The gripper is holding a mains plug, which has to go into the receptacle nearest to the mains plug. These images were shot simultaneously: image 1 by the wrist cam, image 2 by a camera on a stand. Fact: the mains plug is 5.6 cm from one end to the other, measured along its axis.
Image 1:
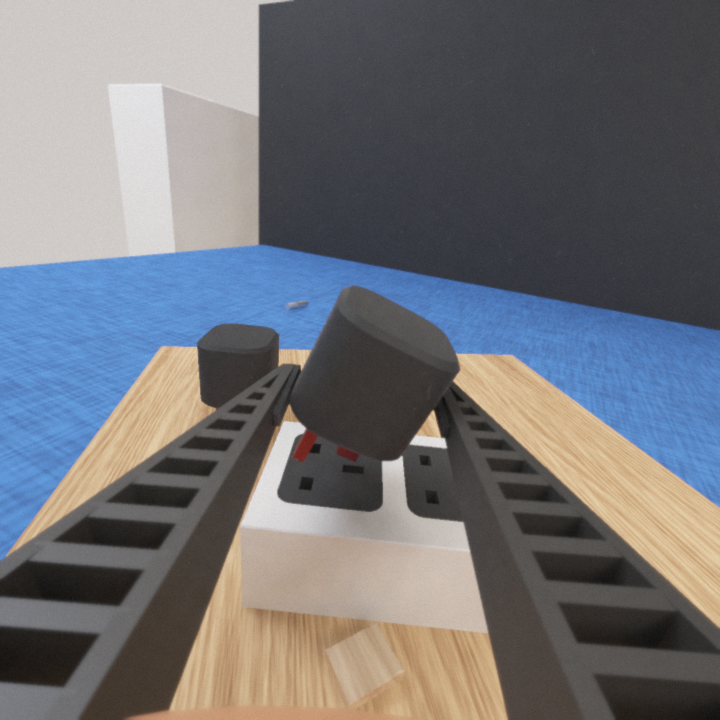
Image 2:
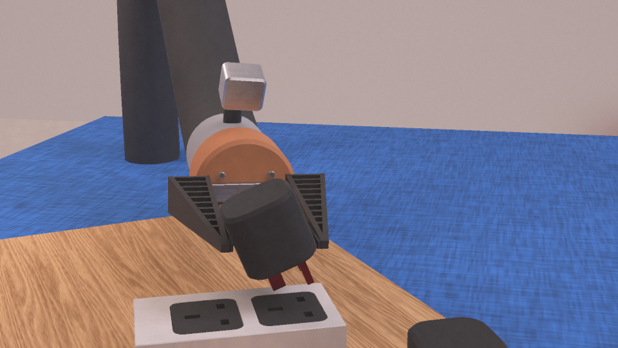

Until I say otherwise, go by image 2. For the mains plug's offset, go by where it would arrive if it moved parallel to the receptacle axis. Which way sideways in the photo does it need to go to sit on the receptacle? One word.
left

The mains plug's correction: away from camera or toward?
Toward the camera.

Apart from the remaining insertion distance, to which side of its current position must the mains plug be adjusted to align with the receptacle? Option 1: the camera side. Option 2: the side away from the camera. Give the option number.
1

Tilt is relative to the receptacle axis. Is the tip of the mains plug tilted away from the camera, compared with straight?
Yes

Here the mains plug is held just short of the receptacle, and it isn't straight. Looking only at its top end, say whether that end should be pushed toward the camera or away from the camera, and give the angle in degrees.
Away from the camera, 4°

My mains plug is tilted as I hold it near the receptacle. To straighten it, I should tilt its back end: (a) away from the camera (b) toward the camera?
a

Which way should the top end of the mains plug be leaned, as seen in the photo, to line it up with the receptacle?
Right

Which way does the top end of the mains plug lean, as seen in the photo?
Left
